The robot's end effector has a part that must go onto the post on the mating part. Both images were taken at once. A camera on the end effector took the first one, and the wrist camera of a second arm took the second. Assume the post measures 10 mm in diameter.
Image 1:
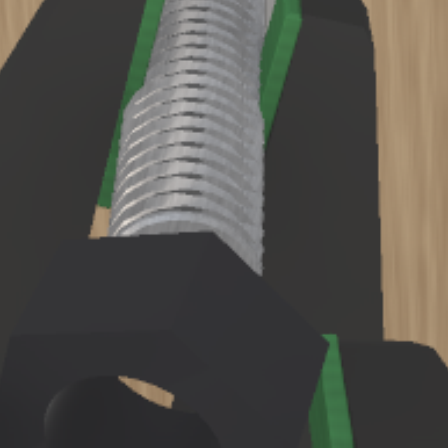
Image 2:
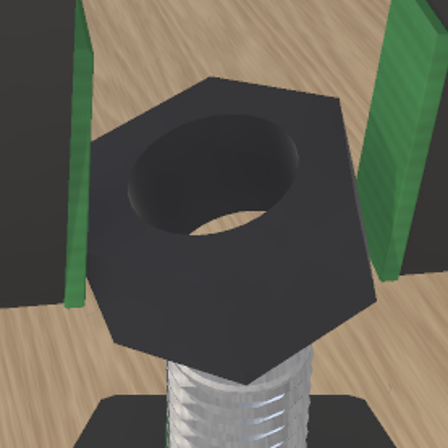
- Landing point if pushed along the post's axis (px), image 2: x=240, y=331
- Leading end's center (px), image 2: x=241, y=269
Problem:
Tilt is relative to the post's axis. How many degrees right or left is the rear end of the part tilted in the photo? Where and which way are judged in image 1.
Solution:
13.4° left.
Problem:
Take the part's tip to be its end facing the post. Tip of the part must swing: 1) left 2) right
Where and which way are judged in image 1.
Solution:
1
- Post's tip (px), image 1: x=182, y=279
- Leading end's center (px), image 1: x=178, y=344
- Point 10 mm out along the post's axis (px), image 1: x=173, y=400
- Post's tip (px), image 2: x=239, y=331
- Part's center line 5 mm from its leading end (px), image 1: x=152, y=405
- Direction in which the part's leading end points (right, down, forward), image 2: [0.23, 0.78, 0.58]
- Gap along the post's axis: 5.6 mm
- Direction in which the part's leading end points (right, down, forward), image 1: [0.31, -0.45, 0.84]
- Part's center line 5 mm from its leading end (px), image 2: x=224, y=213
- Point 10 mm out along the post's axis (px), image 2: x=242, y=217
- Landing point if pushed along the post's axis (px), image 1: x=183, y=278
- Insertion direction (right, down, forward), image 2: [0.00, 0.83, 0.56]
